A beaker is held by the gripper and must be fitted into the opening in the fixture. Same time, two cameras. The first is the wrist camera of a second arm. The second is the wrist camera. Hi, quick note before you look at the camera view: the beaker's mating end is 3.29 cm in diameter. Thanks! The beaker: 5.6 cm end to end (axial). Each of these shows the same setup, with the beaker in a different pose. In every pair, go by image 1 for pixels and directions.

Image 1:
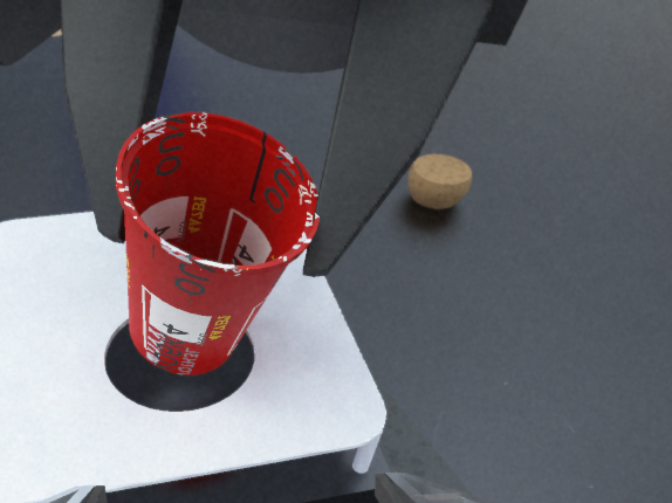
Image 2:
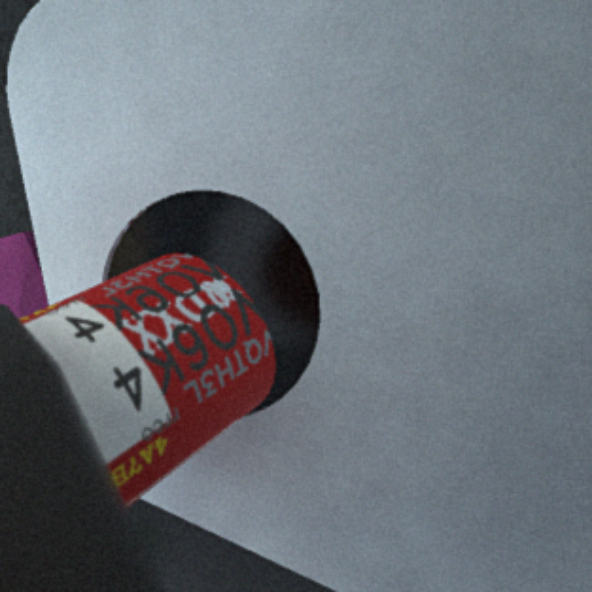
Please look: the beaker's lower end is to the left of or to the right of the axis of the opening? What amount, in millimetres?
Right, 1.8 mm

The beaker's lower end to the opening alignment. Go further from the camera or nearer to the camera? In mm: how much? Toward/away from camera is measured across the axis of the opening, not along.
Nearer, 5.2 mm

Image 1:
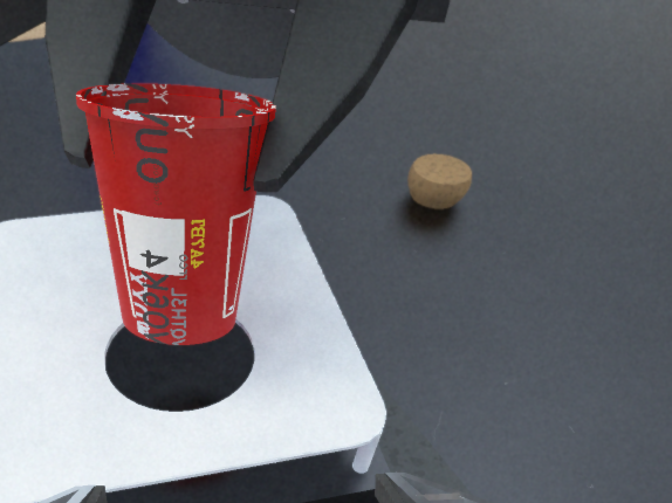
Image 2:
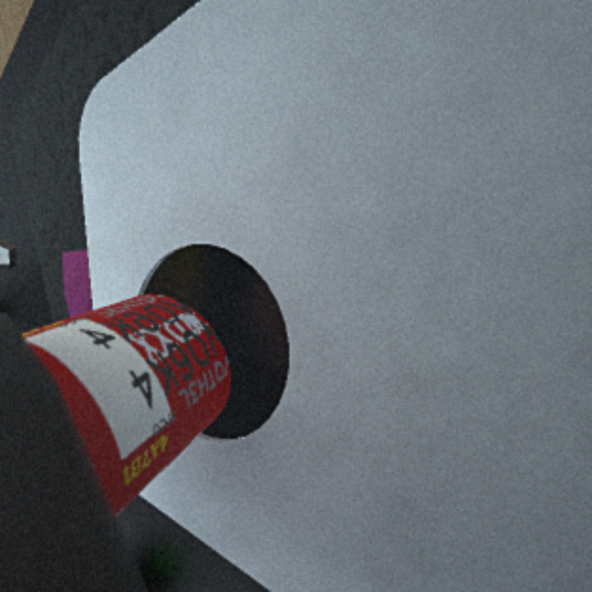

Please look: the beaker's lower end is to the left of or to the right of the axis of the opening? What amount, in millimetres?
Right, 0.9 mm

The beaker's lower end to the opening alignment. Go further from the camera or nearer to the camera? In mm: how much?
Nearer, 2.3 mm
